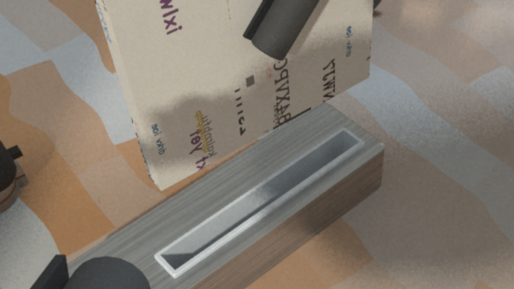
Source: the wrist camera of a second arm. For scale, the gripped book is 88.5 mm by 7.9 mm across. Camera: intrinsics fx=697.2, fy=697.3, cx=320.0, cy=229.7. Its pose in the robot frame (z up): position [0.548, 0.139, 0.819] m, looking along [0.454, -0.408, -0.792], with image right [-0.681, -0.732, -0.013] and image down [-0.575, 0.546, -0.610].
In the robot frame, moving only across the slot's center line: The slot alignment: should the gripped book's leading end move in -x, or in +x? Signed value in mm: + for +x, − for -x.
-5.3
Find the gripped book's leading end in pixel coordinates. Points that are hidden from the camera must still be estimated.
(265, 126)
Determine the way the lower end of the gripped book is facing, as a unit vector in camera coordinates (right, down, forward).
[0.01, 0.61, 0.79]
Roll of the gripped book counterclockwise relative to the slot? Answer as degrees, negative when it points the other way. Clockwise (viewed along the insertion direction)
-5
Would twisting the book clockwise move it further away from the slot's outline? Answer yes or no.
Yes
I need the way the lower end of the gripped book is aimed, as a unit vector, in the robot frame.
[0.00, 0.00, -1.00]
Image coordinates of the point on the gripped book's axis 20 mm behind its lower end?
(261, 82)
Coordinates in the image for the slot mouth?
(265, 194)
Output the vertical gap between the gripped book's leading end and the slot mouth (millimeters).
26.7
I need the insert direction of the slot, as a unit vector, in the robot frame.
[0.00, 0.00, -1.00]
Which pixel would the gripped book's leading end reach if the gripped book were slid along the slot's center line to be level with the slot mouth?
(271, 177)
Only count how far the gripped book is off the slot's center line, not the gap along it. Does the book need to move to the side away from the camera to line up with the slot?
No
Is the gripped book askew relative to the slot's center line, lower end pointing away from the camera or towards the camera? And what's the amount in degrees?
0 deg
